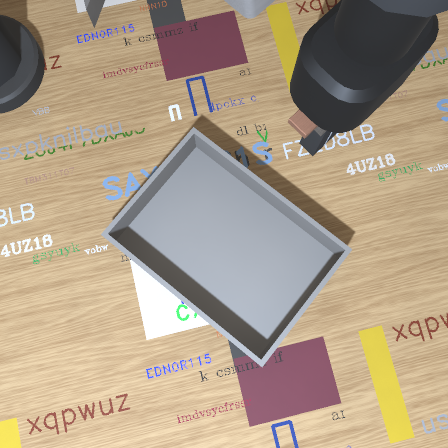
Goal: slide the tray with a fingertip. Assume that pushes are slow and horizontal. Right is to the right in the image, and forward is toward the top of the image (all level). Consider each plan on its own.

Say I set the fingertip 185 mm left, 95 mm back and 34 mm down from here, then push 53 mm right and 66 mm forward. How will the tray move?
It slides, and turns clockwise by about 35° (seen from above).

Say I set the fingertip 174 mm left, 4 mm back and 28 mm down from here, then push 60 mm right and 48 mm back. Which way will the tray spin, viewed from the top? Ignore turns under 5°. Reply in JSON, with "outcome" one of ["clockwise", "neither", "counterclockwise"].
{"outcome": "neither"}

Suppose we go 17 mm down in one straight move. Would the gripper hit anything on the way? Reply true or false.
false

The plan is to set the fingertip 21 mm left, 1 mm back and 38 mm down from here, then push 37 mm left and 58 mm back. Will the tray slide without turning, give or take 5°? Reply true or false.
true

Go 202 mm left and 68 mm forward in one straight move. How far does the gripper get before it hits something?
All the way

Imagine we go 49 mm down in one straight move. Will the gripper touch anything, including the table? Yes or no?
Yes

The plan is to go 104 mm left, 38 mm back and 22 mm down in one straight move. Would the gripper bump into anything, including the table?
Yes

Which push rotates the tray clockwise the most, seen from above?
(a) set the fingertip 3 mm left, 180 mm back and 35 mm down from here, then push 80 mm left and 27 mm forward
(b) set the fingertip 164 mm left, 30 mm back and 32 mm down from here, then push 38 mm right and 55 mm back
(a)
